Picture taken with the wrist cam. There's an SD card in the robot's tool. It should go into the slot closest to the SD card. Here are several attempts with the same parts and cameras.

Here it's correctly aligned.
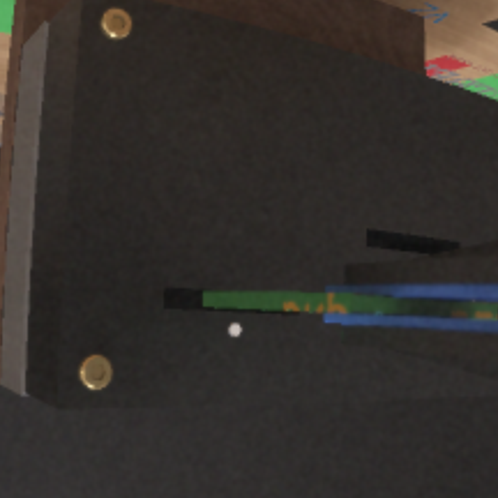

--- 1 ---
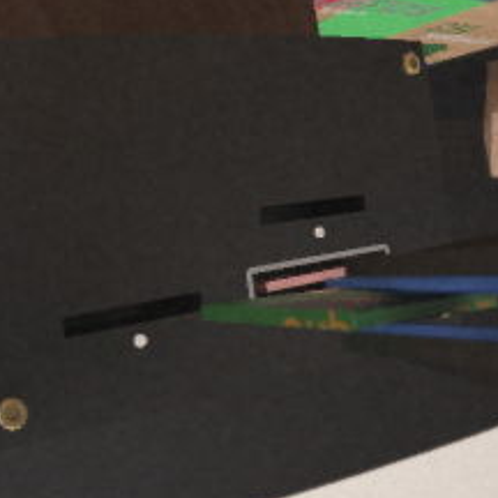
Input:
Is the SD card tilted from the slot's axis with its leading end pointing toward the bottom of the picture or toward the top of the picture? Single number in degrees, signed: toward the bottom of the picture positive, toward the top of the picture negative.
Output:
0
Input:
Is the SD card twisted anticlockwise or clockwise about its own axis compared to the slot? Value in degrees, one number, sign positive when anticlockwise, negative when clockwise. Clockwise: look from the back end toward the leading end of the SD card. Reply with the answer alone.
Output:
-4
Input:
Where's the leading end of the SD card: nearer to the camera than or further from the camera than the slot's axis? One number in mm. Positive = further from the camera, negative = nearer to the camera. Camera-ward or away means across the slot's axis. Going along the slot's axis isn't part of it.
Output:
+12.5
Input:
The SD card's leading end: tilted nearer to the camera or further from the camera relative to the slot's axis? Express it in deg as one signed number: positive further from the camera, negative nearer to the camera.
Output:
0
